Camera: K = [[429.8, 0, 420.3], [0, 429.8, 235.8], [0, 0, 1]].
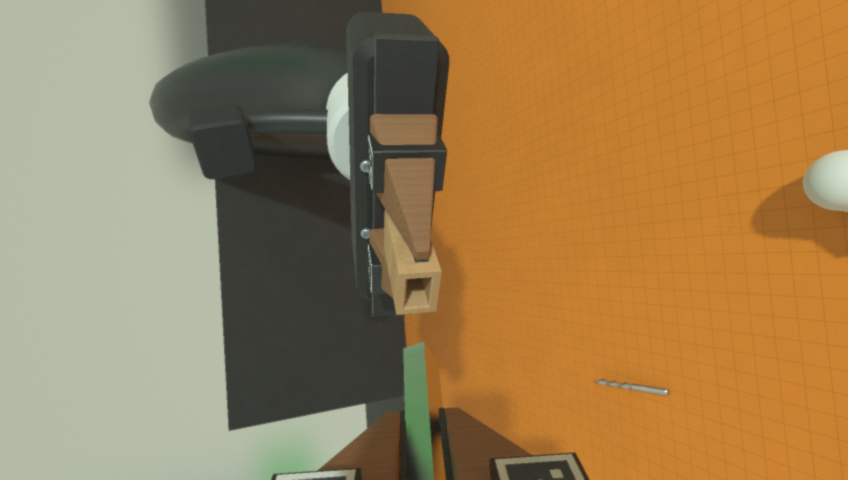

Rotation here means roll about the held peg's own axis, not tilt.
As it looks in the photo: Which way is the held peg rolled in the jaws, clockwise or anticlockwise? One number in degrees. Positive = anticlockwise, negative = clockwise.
22
